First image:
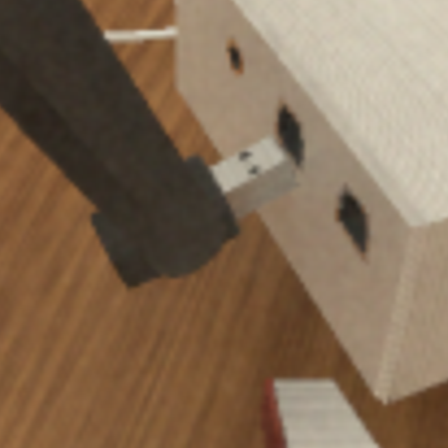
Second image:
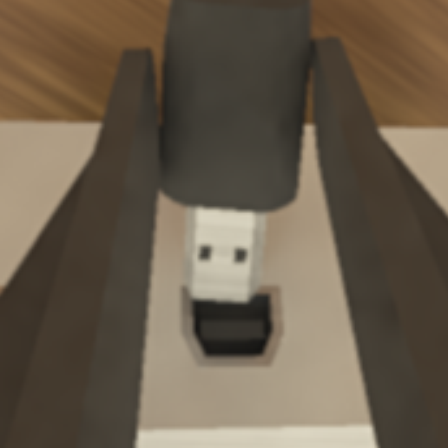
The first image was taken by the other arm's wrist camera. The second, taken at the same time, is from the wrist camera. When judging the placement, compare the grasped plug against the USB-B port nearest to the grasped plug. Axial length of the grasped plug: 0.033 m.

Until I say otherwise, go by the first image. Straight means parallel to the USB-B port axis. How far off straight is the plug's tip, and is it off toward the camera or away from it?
14°, toward the camera
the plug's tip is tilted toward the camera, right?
yes
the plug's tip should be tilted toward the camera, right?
no
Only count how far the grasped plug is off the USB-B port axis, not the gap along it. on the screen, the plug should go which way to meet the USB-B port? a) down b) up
b
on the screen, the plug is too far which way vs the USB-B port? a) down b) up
a
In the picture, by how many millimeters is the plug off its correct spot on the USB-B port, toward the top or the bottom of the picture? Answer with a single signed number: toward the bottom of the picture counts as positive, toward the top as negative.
+3.9 mm
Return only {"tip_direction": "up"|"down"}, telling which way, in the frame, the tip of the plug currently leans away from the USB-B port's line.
{"tip_direction": "up"}
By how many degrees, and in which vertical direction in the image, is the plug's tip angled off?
12° up
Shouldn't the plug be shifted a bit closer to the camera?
Yes
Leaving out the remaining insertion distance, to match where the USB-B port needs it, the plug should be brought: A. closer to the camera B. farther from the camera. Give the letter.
A
